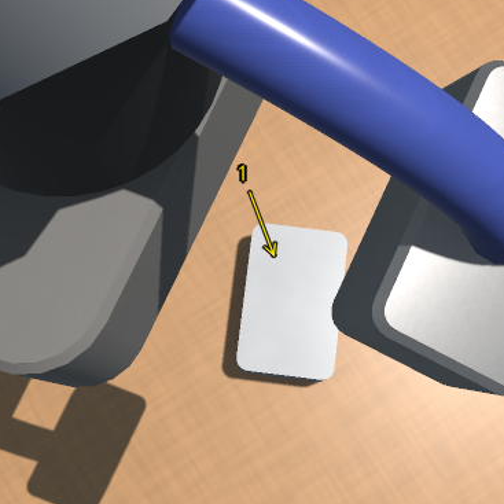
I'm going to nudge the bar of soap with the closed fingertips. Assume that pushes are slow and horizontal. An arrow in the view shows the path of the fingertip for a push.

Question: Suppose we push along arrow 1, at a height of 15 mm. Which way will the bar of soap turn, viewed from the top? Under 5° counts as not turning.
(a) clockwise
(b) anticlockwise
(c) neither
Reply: c

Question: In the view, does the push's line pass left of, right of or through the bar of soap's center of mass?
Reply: Through it

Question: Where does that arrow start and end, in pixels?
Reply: From [249, 191] to [273, 255]
